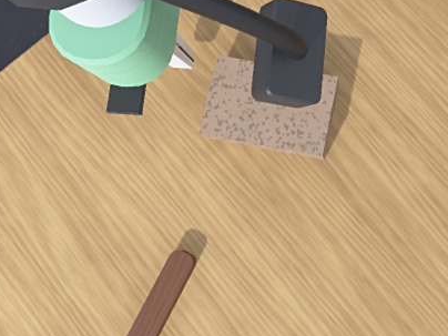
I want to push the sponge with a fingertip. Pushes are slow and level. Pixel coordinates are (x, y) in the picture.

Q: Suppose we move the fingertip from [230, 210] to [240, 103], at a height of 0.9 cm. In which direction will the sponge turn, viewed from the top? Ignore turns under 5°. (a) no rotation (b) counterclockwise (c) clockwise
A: c
